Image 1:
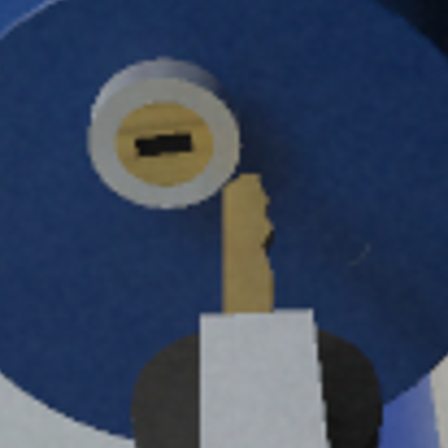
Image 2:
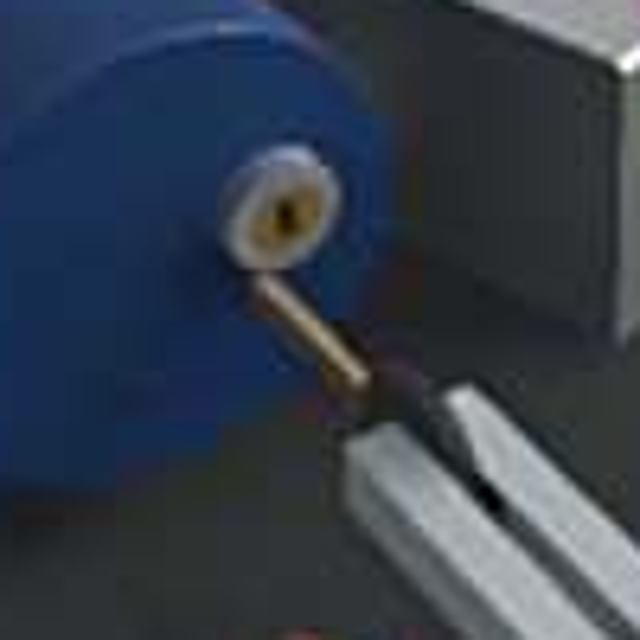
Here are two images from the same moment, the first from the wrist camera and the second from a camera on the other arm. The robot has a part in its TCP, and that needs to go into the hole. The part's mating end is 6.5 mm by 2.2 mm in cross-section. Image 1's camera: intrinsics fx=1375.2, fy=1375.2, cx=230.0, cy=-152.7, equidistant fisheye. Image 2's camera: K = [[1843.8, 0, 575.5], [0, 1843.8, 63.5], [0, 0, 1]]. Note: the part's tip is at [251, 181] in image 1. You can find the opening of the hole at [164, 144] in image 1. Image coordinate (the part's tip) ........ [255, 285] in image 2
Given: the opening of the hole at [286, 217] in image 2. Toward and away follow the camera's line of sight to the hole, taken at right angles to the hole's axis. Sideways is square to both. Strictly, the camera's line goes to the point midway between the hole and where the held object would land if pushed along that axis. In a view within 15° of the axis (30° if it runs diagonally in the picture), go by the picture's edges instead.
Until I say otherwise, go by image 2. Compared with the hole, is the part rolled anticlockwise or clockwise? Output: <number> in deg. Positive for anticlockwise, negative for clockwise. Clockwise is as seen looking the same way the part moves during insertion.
-5
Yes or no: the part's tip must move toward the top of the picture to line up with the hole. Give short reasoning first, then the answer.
Leading end at [255, 285], hole at [286, 217]
Gap along the axis ≈ 0.1 mm
Pushed straight in, it lands at [254, 285]
Its miss has a component of 70.5 px toward the bottom of the picture
Scale that way ≈ 6.55 px/mm
Offset = 70.5 / 6.55 = 10.8 mm
Answer: Yes
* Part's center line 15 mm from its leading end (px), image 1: [252, 247]
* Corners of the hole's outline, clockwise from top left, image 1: [134, 138], [190, 131], [194, 151], [138, 157]
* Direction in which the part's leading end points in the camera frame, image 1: [0.00, -0.31, 0.95]
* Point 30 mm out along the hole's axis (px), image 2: [396, 323]
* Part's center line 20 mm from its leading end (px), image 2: [324, 356]
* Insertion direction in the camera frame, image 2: [-0.63, -0.46, 0.63]
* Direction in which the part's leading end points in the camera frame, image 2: [-0.63, -0.46, 0.63]
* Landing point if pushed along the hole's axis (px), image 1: [250, 180]
